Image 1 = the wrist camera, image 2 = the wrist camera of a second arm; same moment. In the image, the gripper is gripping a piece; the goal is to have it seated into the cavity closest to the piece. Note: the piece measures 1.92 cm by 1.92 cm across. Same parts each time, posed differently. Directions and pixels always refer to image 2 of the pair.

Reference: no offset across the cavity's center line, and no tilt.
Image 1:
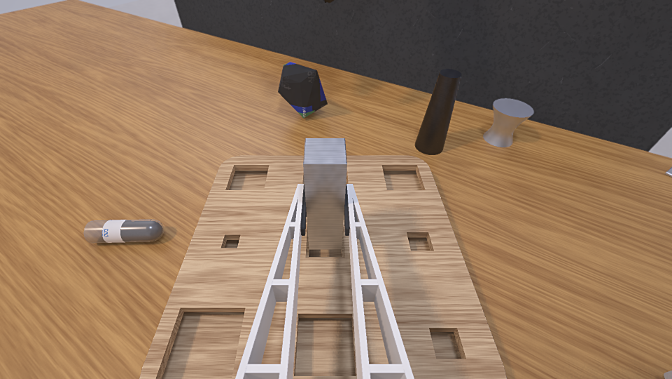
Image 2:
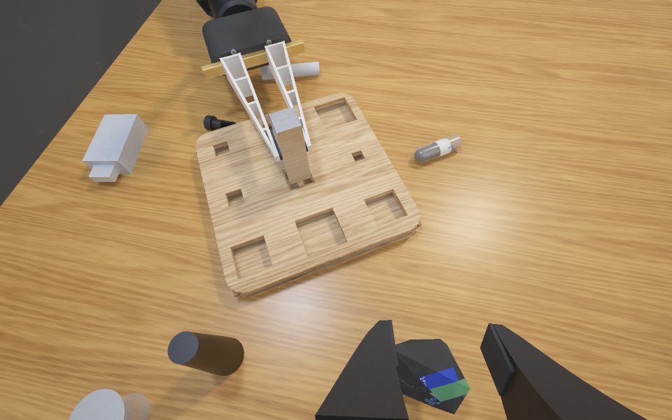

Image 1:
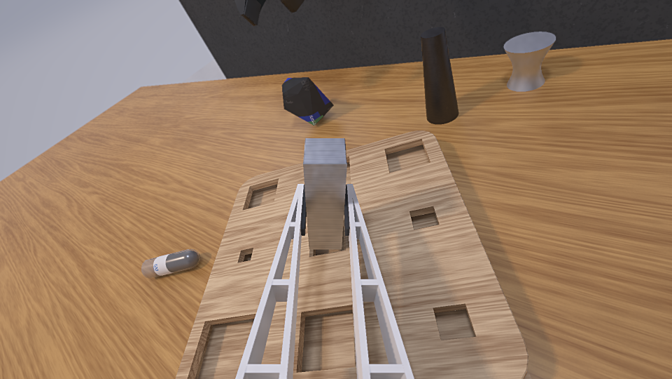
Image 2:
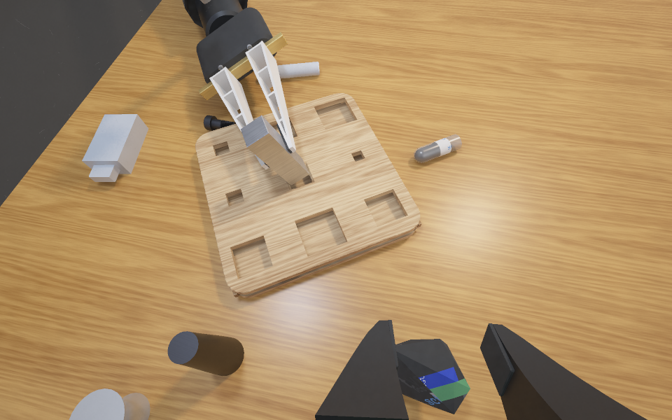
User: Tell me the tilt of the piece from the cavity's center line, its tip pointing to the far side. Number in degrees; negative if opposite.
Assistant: 1
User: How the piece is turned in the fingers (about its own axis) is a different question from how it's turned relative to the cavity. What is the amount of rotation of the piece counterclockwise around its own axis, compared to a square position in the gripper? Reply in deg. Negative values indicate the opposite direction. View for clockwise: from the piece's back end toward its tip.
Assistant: 0
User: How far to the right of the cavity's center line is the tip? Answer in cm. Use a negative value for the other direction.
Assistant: 0.0
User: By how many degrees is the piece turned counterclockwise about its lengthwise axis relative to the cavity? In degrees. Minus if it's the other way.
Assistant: 1
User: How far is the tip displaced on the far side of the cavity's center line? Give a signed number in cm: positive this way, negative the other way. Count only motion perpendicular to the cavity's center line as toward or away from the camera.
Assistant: 0.2
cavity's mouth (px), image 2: [298, 176]
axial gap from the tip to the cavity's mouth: 0.4 cm
